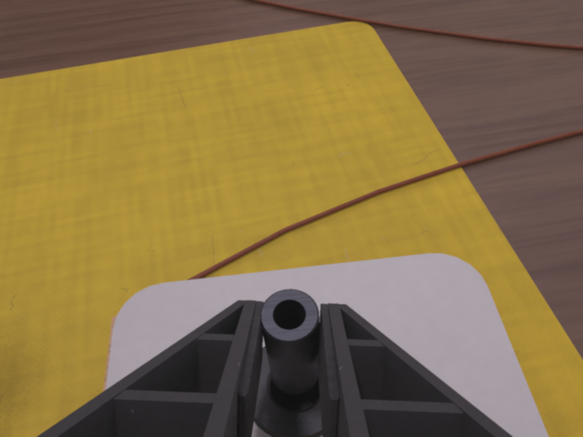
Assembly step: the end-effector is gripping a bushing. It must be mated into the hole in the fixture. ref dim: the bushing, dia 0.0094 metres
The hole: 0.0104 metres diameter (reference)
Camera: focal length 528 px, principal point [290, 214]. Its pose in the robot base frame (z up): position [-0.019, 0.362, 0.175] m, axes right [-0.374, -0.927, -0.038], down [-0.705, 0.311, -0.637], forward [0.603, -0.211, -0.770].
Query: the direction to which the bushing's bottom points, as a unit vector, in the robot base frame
[0.03, -0.02, -1.00]
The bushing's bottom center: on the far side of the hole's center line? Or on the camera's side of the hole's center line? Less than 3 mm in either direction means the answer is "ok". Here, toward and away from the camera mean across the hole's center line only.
ok
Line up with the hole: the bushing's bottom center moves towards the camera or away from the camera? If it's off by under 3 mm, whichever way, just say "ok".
ok
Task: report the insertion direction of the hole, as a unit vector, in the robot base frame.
[0.00, 0.00, -1.00]
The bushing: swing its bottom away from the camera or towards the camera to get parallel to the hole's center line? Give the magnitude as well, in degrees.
towards, 2 degrees
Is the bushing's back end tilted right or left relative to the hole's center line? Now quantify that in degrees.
left, 1 degree
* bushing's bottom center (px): [295, 370]
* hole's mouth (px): [295, 383]
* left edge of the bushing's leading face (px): [270, 372]
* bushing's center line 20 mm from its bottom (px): [290, 324]
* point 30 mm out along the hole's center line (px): [289, 308]
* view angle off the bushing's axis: 21 degrees
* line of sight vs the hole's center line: 22 degrees
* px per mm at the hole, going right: 5.0
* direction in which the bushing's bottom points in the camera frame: [0.04, 0.61, 0.79]
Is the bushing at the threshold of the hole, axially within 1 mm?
no
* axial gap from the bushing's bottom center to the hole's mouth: 5 mm
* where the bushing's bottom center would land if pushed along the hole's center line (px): [295, 380]
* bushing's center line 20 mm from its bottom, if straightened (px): [291, 320]
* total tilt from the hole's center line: 2 degrees
